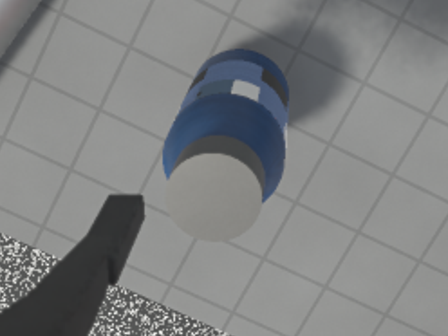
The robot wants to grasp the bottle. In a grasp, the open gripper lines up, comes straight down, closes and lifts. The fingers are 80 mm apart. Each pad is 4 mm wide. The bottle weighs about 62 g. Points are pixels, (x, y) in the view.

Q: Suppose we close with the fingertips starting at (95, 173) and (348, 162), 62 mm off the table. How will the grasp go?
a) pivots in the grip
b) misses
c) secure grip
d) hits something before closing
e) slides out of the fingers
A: c
